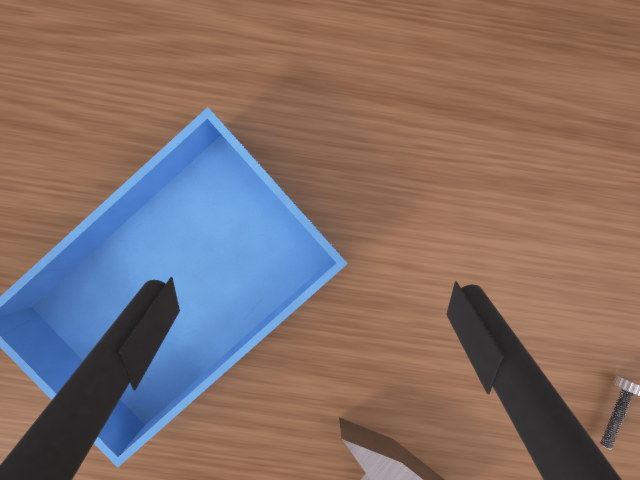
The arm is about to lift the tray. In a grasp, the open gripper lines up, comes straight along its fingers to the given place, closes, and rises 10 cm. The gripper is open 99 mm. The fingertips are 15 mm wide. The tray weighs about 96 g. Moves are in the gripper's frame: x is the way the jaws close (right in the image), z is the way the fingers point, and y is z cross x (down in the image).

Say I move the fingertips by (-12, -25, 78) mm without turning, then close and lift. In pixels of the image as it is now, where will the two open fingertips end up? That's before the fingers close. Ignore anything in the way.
(201, 165) and (386, 169)

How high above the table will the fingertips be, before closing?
19 mm

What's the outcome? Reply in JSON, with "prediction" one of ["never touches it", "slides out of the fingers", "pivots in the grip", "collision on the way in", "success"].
{"prediction": "success"}

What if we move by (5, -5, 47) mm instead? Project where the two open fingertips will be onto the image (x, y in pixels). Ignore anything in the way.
(222, 226) and (427, 229)
